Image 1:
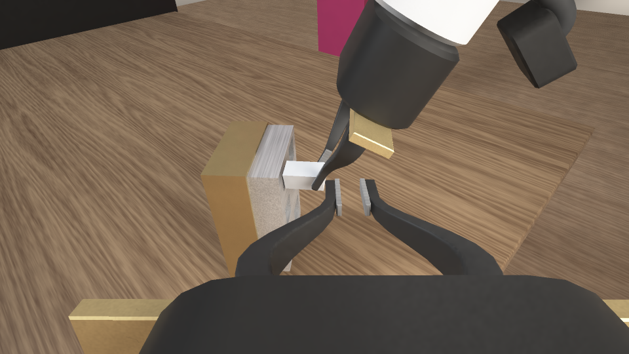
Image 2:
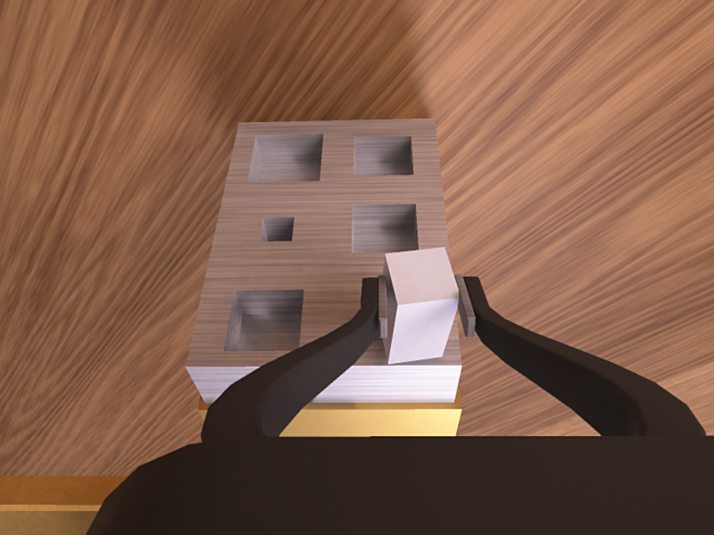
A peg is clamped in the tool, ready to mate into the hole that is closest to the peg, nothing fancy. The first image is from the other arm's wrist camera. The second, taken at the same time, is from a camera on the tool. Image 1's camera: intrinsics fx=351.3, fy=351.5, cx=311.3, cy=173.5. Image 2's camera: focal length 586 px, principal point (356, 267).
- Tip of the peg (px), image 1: (286, 174)
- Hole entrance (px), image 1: (284, 177)
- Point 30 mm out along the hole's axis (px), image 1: (319, 178)
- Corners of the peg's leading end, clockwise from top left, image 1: (286, 160), (289, 173), (285, 188), (282, 175)
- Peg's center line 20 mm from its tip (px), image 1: (310, 175)
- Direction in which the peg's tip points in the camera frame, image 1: [-0.98, -0.05, 0.18]
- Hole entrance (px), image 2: (386, 318)
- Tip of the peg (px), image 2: (409, 336)
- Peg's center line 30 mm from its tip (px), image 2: (421, 278)
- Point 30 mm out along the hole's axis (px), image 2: (386, 257)
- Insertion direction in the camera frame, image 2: [0.04, 0.62, 0.79]
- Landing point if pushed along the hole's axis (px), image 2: (408, 341)
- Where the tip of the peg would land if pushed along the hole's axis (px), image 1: (282, 174)

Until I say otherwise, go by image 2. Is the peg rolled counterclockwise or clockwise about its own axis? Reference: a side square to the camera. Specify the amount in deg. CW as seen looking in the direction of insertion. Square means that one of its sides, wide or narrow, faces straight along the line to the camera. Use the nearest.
Counterclockwise, 23 degrees

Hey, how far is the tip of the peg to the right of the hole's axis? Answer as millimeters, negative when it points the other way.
7.0

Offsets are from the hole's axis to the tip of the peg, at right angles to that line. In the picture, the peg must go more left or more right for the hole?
More left

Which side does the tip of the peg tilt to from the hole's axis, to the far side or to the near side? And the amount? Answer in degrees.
Far side, 2 degrees

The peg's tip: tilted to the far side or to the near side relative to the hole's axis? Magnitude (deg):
Far side, 2 degrees

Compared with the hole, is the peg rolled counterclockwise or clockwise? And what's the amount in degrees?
Counterclockwise, 10 degrees

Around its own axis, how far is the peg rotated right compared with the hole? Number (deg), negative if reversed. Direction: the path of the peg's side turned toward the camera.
10

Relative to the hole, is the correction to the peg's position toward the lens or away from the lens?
Away from the lens

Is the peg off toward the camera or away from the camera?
toward the camera

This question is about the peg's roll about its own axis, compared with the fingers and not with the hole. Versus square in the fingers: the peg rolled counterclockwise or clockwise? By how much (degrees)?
Counterclockwise, 10 degrees

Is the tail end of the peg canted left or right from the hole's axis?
Right

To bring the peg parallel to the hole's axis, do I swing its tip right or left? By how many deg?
Right, 4 degrees

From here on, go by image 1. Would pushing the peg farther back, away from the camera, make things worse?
No
